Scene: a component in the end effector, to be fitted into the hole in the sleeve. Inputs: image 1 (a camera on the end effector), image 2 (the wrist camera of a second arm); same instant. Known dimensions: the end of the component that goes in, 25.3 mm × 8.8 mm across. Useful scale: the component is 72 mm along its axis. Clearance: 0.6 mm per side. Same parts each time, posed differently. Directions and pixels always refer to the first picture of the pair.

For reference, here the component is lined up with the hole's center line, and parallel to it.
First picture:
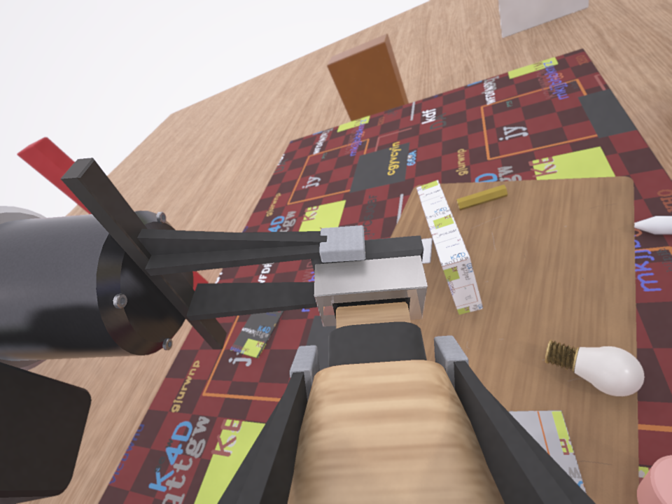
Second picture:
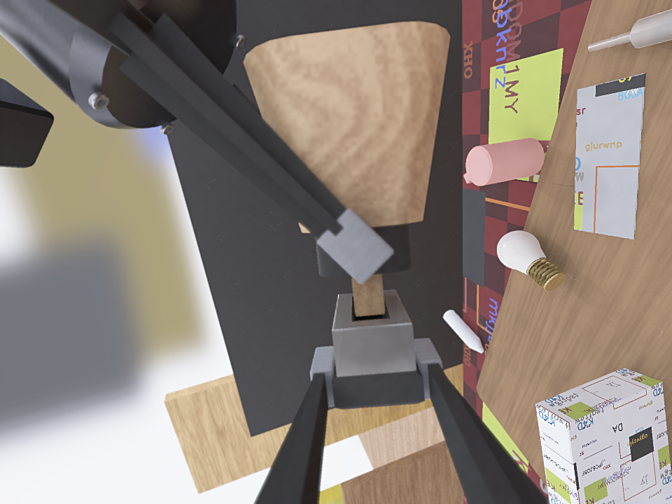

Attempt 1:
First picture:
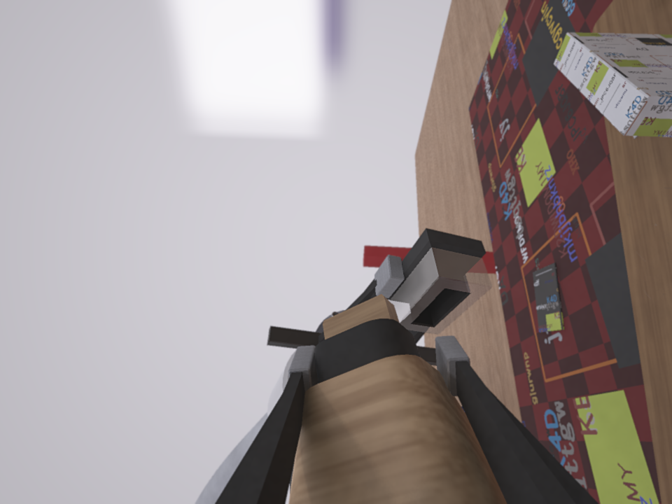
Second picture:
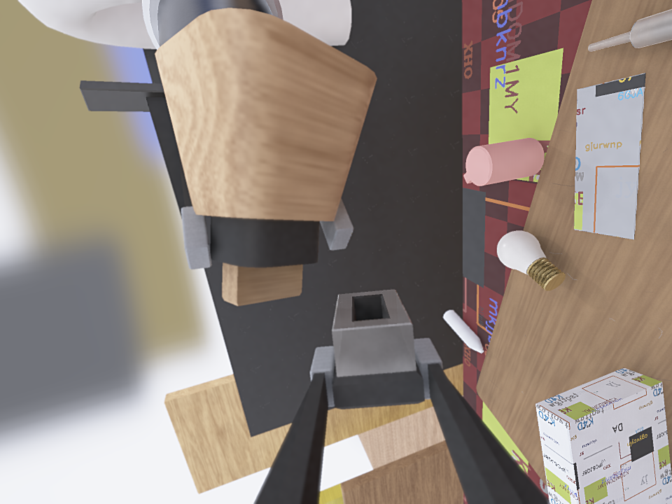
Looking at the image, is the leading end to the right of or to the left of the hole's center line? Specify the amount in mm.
30.5 mm left

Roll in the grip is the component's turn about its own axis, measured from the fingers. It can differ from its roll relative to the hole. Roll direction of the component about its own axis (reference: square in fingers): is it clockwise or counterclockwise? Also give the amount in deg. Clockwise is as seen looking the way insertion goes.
25° counterclockwise

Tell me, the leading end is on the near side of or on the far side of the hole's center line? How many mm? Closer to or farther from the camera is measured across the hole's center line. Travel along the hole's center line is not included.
16.3 mm to the near side
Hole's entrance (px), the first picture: (438, 309)
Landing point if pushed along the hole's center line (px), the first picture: (356, 297)

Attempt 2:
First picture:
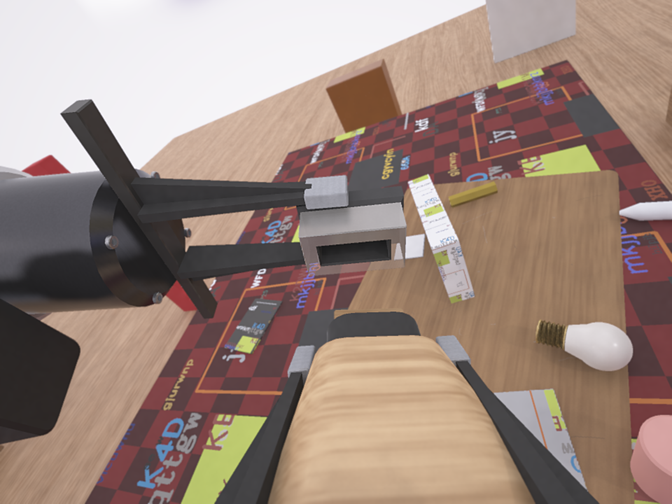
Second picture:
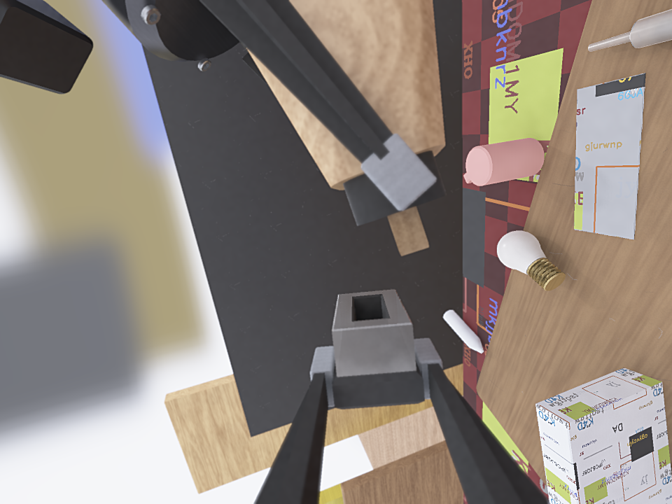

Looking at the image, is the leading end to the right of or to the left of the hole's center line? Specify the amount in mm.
2.8 mm right

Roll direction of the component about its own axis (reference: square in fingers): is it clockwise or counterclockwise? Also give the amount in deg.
6° clockwise

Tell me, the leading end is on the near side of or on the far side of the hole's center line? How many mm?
16.4 mm to the far side
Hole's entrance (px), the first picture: (354, 253)
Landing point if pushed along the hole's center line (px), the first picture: (364, 280)
